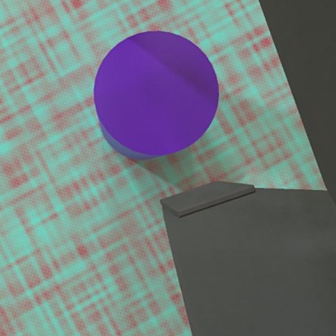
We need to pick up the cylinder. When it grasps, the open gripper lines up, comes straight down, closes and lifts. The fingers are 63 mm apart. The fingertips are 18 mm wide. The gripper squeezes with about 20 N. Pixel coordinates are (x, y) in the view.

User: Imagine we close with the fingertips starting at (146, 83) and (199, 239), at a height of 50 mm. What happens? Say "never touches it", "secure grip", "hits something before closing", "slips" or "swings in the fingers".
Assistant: hits something before closing
